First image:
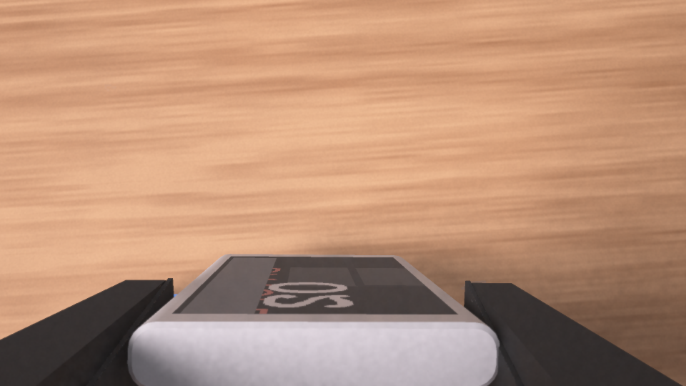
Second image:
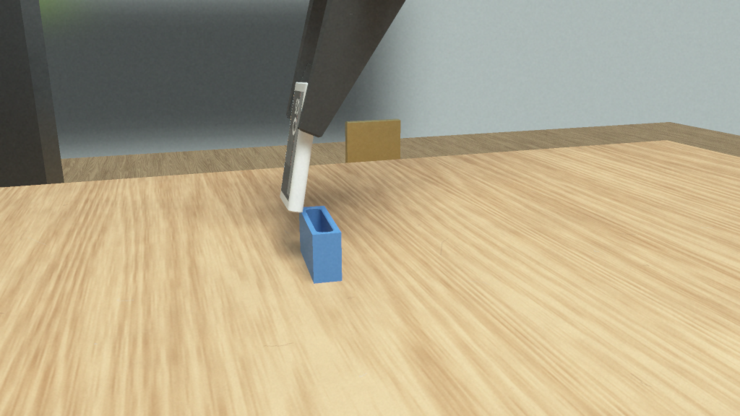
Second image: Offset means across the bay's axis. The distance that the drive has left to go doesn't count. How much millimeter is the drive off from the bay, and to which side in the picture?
15.8 mm to the left
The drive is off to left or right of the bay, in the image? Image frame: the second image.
Left
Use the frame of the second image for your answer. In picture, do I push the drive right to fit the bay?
Yes
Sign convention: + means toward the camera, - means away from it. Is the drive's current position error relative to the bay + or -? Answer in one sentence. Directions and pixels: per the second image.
The error is -.
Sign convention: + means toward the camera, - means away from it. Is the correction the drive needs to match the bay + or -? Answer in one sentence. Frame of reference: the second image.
The correction is +.
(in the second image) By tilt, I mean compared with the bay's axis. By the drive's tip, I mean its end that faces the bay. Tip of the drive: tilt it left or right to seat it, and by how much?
Right by 10°
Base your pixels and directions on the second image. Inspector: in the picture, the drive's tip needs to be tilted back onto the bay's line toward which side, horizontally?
Right
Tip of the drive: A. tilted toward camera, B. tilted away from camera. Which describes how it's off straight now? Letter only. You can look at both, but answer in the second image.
A
